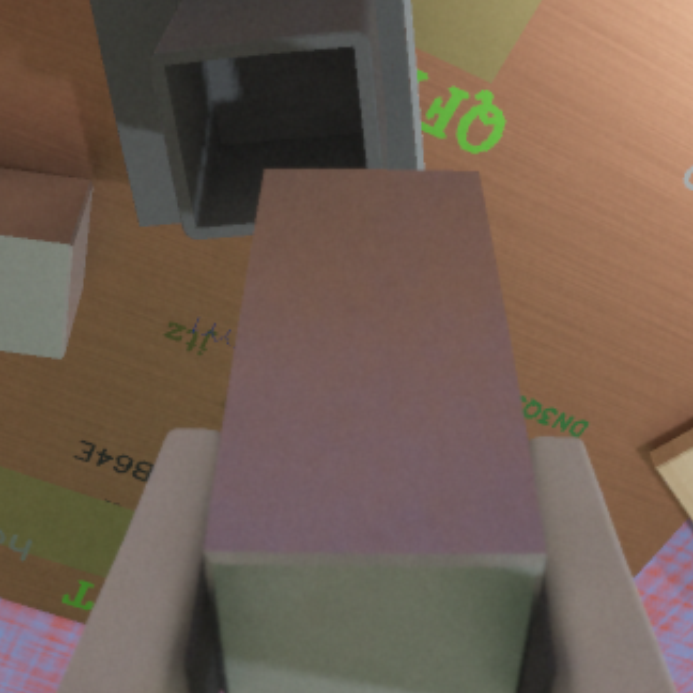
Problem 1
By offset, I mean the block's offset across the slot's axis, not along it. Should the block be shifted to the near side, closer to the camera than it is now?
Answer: Yes
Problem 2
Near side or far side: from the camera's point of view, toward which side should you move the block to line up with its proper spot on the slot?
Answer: Near side
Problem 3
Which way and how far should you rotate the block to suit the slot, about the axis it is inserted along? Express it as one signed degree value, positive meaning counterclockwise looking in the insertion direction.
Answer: +6°
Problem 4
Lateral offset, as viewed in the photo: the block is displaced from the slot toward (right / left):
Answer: Right
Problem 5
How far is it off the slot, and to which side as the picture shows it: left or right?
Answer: 18.2 mm to the right
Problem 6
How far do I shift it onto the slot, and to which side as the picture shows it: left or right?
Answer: 18.2 mm to the left
